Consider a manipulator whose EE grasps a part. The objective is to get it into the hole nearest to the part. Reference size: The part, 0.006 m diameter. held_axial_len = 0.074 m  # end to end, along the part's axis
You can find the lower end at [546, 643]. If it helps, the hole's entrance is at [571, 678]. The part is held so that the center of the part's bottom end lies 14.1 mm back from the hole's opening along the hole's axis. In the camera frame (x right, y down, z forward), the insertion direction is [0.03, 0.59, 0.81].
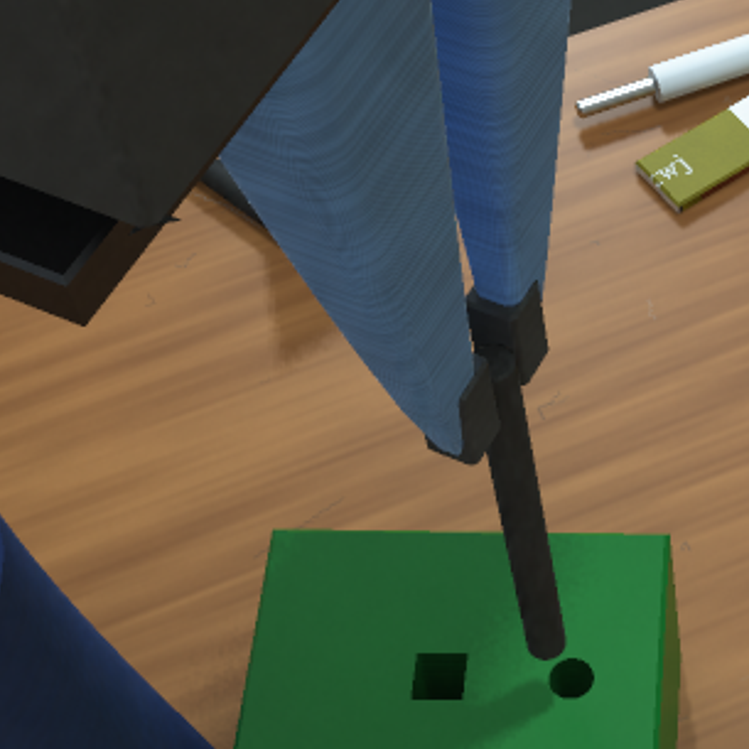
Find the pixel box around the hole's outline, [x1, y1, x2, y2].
[548, 658, 593, 699]
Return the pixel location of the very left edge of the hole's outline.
[548, 683]
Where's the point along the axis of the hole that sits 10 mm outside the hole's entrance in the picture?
[565, 648]
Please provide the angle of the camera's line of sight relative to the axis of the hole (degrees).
28 degrees
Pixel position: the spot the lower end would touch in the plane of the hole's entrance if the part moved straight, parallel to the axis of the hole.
[555, 686]
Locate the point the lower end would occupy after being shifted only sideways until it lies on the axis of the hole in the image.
[563, 635]
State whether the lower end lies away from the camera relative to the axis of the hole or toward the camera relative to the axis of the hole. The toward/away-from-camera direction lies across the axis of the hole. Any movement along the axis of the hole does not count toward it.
Toward
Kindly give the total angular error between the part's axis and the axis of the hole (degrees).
0 degrees
